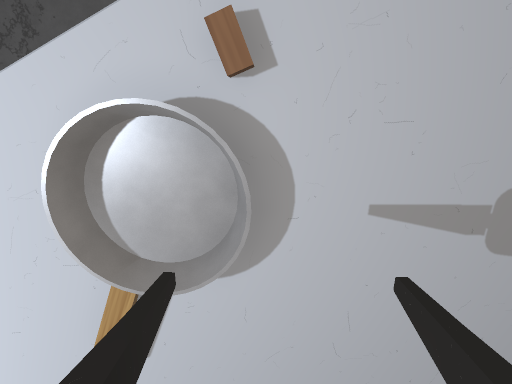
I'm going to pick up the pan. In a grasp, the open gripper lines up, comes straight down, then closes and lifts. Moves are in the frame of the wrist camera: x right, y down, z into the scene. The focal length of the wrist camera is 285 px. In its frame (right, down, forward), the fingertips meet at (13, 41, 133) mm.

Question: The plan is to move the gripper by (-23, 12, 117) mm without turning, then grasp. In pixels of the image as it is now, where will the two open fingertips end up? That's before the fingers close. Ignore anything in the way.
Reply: (186, 251) and (302, 253)

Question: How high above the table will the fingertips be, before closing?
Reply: 17 mm

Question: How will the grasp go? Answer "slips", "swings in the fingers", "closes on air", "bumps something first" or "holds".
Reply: swings in the fingers

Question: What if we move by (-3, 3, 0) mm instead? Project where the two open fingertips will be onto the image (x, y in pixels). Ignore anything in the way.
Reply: (169, 285) and (387, 289)

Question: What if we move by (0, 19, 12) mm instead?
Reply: (182, 308) and (382, 312)

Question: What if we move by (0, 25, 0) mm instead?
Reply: (175, 332) and (394, 337)

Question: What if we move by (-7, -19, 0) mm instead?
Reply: (160, 237) and (379, 240)
